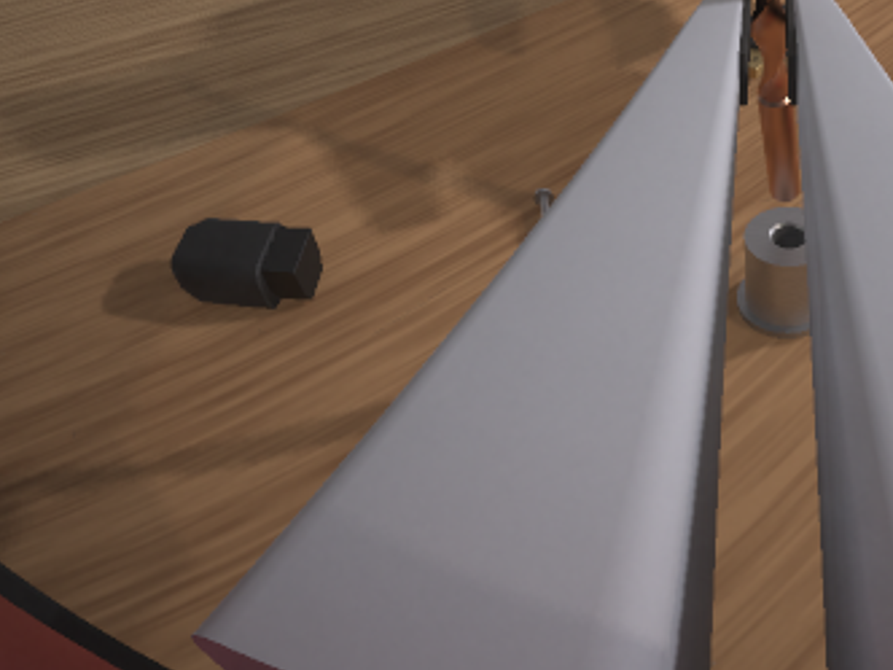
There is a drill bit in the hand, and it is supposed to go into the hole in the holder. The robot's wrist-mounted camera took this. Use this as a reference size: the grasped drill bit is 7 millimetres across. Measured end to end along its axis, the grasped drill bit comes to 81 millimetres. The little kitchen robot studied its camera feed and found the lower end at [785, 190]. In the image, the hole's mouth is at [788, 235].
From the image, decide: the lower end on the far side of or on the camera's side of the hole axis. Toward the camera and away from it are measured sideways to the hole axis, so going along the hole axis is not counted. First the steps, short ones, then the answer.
Lower end at [785, 190], hole at [788, 235]
Gap along the axis ≈ 9.4 mm
Pushed straight in, it lands at [784, 220]
Its miss has a component of 14.6 px away from the camera
Scale that way ≈ 2.9 px/mm
Offset = 14.6 / 2.9 = 5.0 mm
Answer: Far side
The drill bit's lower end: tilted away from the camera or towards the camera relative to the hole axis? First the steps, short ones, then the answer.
If it were straight, the drill bit would be seen about 50° from end-on
It's seen about 32° from end-on
Its tail end leans 50 - 32 = 18° towards the camera, so its lower end points away from the camera
Answer: Away
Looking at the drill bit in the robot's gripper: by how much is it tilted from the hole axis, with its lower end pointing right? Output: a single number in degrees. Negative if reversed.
+4
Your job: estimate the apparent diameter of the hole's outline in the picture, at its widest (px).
34 px
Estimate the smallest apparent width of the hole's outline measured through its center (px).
23 px
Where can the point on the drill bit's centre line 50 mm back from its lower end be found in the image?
[769, 43]
